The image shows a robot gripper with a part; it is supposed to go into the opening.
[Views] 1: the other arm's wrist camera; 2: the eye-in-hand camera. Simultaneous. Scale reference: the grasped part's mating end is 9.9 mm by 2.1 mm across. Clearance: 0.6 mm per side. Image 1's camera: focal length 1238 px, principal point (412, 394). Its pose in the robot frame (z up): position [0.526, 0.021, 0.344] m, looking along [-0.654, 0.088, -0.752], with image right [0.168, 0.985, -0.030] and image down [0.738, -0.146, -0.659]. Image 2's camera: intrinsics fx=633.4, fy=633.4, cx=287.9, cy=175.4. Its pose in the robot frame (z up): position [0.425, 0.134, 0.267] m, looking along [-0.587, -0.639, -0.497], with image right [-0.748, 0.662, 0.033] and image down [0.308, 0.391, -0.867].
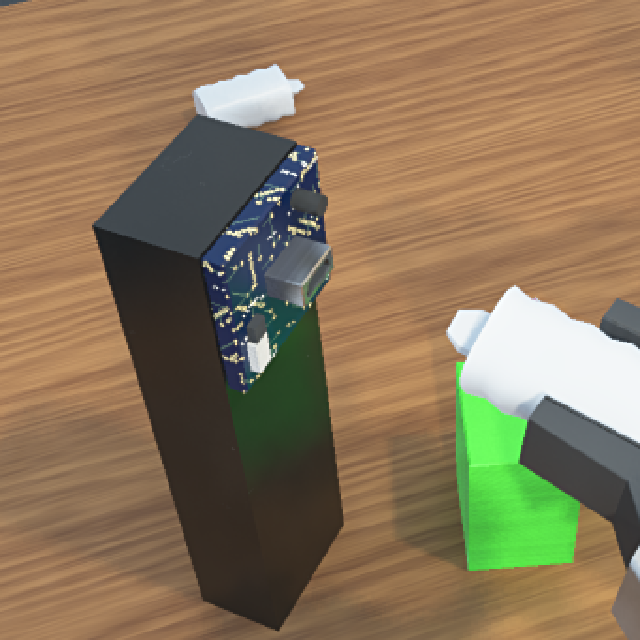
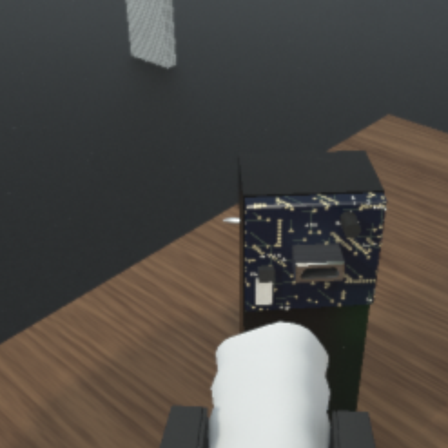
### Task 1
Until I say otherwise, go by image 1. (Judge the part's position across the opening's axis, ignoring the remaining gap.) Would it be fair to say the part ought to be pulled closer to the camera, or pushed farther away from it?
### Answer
pushed
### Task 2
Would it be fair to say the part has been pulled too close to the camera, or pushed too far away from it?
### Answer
pulled
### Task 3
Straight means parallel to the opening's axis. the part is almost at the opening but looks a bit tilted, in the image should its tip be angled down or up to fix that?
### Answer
its tip should be angled down.
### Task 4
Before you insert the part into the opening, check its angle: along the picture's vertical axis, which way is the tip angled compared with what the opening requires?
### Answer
Up
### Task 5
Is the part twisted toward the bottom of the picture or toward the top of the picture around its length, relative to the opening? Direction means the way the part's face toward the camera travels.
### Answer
down
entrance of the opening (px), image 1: (318, 276)
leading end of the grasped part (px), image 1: (453, 321)
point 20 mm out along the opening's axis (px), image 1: (395, 300)
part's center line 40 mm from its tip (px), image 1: (630, 412)
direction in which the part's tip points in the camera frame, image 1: [-0.84, -0.46, 0.28]
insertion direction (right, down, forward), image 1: [-0.91, -0.30, 0.30]
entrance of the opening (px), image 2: (320, 273)
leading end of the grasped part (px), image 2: (273, 326)
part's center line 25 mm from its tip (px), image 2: (269, 426)
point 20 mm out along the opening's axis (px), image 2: (331, 318)
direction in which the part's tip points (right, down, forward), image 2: [0.01, -0.59, 0.81]
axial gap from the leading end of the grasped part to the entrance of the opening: 42.9 mm
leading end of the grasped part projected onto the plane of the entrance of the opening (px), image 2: (258, 220)
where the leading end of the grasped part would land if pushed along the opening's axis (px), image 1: (268, 264)
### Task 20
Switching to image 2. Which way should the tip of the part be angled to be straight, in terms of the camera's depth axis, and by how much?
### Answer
Away from the camera, 5°
